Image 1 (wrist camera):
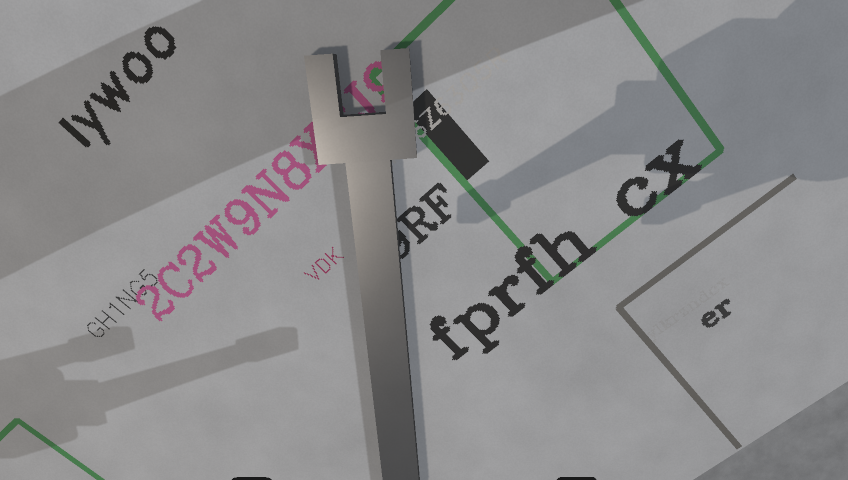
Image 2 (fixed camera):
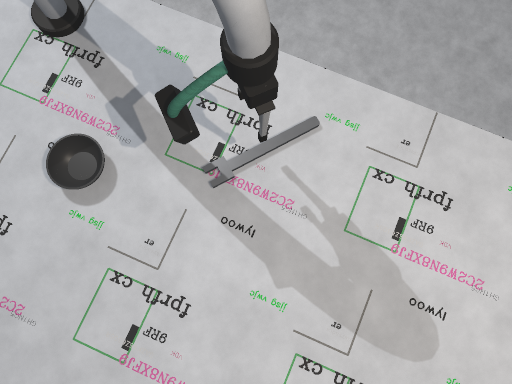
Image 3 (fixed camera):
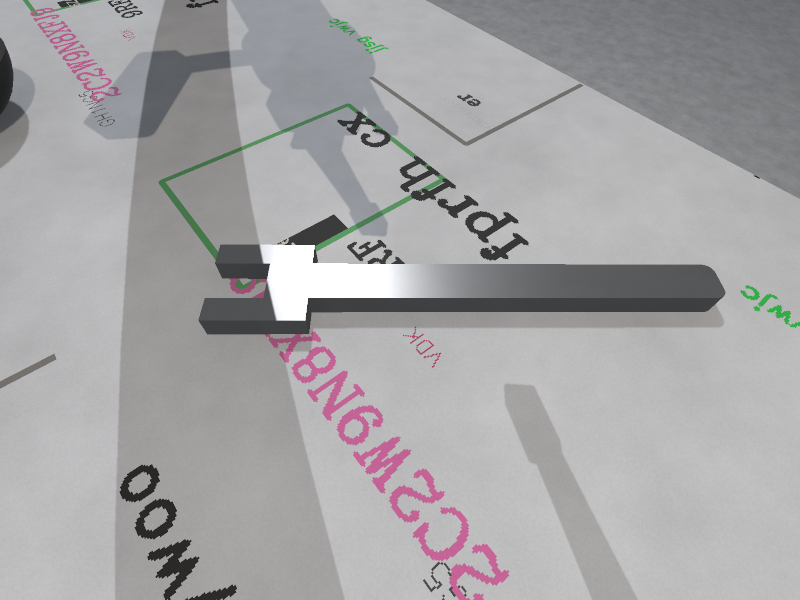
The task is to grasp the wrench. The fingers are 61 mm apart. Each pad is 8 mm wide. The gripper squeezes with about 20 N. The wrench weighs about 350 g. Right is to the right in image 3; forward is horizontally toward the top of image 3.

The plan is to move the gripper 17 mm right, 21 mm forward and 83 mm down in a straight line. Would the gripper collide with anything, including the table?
No
